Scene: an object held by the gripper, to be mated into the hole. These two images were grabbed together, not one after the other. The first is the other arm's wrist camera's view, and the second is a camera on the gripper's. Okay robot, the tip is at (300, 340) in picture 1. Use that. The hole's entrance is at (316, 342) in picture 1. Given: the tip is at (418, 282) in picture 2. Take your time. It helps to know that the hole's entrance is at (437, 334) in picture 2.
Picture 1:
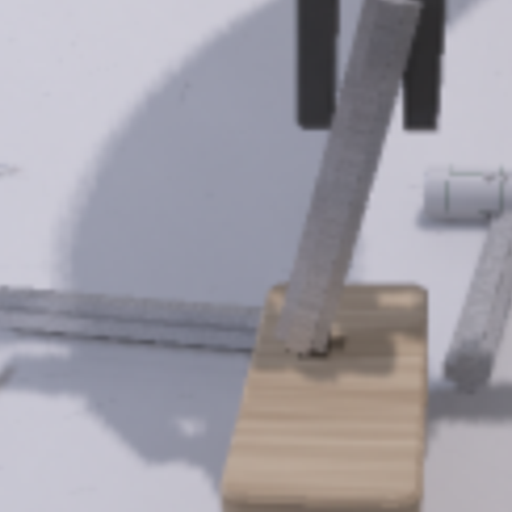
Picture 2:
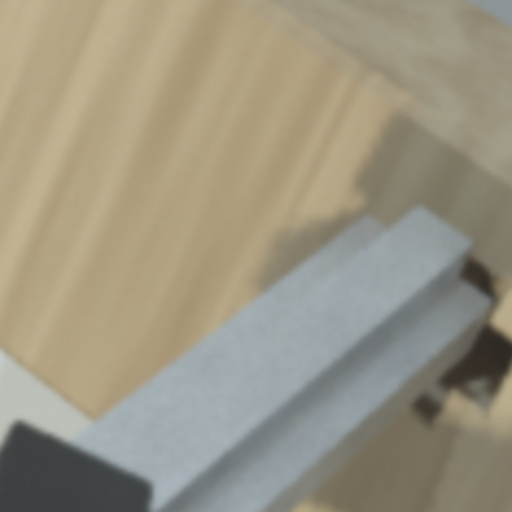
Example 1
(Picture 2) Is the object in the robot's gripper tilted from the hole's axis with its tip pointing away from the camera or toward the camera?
Toward

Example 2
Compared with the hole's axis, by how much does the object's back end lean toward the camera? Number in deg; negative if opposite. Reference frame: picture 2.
-6

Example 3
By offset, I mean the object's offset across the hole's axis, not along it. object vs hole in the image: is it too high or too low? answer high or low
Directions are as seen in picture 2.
high

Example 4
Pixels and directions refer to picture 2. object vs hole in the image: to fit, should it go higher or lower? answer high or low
low
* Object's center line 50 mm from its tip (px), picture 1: (354, 148)
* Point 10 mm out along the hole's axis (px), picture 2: (378, 350)

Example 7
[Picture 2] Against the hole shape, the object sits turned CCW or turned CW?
CW

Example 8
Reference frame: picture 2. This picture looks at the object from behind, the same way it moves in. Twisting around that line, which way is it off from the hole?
Clockwise.
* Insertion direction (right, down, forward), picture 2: [0.49, -0.16, 0.86]
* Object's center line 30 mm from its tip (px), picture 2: (219, 448)
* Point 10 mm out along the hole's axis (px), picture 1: (315, 307)
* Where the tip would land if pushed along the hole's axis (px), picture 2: (431, 279)
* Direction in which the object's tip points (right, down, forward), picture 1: [-0.20, 0.93, 0.30]

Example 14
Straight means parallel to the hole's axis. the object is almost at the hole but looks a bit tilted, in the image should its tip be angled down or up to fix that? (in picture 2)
its tip should be angled down.
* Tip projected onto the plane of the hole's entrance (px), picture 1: (300, 348)
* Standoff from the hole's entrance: 2.2 mm

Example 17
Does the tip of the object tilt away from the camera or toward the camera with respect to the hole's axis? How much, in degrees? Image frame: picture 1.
Toward, 6°

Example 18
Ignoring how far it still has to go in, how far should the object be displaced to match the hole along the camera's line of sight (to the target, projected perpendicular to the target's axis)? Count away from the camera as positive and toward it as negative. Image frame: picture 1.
+2.3 mm

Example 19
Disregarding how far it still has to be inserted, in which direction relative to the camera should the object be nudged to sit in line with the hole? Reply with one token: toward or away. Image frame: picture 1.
away
